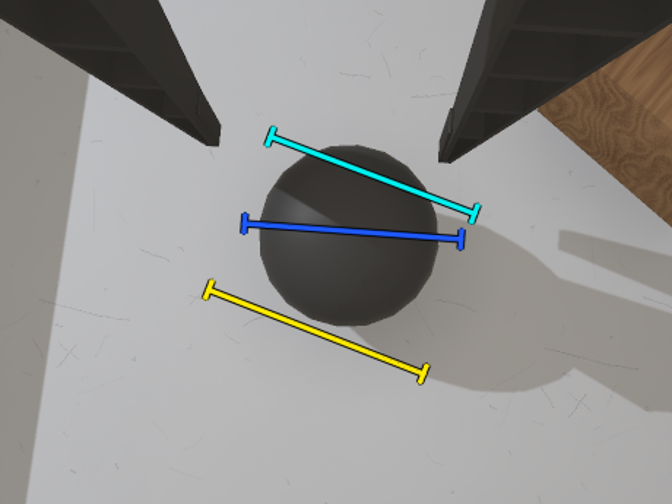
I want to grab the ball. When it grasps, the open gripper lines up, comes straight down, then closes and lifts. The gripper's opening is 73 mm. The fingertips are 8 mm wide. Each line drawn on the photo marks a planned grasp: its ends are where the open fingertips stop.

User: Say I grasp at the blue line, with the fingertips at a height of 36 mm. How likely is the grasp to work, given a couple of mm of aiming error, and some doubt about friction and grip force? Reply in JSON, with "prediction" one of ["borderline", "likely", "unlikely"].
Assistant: {"prediction": "likely"}
